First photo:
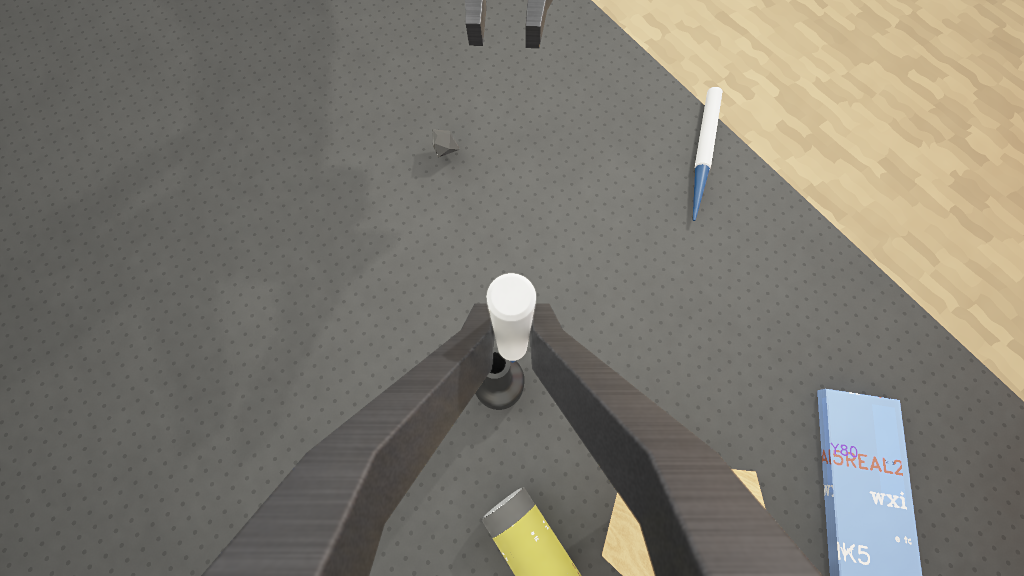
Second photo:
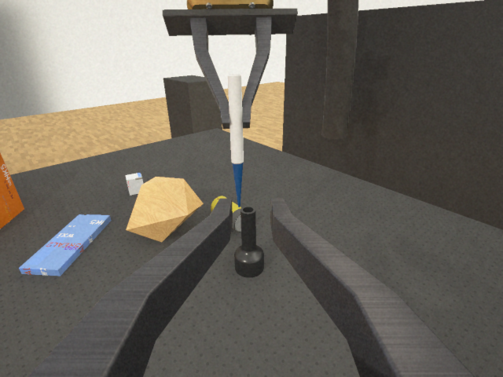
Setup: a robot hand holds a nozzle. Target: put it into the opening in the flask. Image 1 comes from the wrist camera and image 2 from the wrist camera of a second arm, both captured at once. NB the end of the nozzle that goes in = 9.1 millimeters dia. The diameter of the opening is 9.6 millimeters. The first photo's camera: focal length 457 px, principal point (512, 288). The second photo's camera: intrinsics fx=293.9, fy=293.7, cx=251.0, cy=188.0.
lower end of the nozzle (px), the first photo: (512, 360)
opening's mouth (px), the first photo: (494, 362)
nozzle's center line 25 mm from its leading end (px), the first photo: (512, 352)
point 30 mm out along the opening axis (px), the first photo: (492, 348)
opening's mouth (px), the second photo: (248, 209)
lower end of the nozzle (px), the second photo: (239, 206)
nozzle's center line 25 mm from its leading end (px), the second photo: (238, 180)
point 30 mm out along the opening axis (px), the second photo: (247, 179)
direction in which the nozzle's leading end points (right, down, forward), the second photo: [0.02, 0.92, 0.40]
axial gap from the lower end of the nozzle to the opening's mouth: 0.37 cm
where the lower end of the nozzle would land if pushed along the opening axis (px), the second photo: (239, 210)
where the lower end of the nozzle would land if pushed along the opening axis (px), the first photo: (512, 362)
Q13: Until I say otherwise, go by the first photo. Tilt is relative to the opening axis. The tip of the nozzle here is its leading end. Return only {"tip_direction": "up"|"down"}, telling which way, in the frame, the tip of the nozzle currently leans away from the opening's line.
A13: {"tip_direction": "up"}
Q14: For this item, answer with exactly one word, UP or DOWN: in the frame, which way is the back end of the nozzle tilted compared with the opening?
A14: DOWN
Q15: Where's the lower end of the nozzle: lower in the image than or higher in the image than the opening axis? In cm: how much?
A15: 0.03 cm higher
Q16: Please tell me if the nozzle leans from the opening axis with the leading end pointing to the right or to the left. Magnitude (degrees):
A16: 0 degrees
